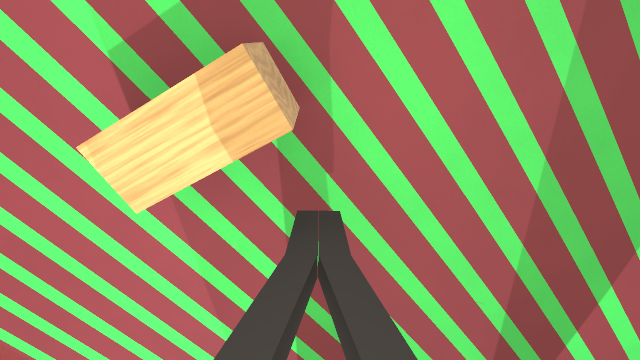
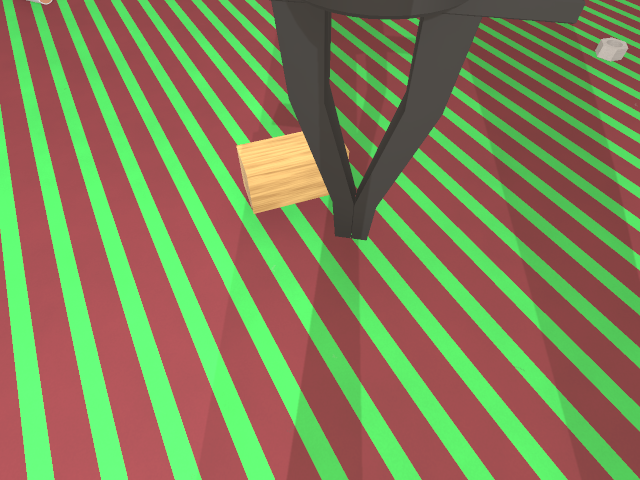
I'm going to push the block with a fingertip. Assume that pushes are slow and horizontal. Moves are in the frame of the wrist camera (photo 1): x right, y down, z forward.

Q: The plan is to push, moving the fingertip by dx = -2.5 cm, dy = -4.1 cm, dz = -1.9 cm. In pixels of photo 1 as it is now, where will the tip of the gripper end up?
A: [243, 105]

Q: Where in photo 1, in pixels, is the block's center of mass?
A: [201, 125]

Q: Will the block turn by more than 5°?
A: Yes

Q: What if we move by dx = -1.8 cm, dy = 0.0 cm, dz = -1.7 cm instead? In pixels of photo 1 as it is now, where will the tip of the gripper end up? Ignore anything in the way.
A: [263, 228]
